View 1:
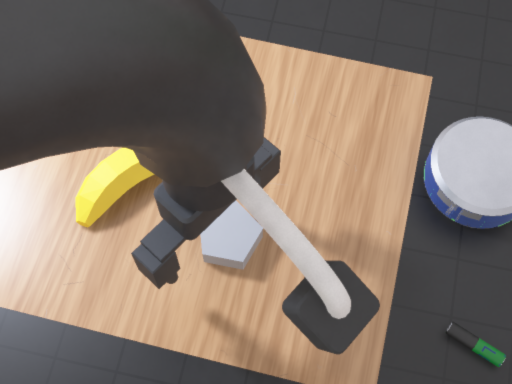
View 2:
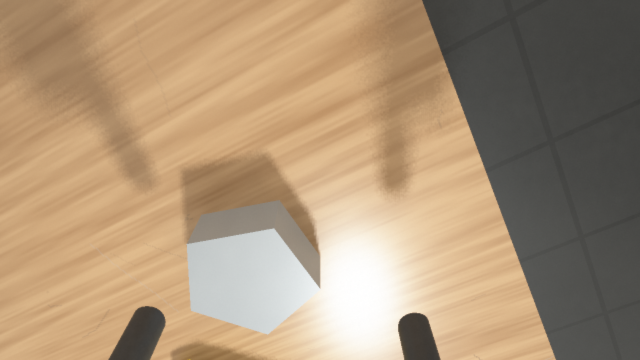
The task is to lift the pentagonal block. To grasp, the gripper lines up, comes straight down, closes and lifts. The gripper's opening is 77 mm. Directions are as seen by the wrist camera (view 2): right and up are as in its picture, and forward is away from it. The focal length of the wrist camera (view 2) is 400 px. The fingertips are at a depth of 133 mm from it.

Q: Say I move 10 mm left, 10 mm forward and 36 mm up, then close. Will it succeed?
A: No.

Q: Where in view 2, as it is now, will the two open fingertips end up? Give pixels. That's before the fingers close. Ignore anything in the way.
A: (148, 207) and (363, 213)

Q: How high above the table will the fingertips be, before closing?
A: 9 mm

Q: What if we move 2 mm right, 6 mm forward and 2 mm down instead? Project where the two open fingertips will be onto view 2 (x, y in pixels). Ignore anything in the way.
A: (179, 317) and (400, 323)

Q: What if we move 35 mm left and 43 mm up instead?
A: (59, 186) and (291, 192)

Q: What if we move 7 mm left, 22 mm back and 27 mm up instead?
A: (112, 248) and (389, 255)

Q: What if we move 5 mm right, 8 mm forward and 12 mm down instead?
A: (188, 344) and (406, 349)

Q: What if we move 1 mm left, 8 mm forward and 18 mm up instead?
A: (173, 258) and (391, 264)

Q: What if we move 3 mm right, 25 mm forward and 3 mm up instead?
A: (199, 288) and (393, 293)
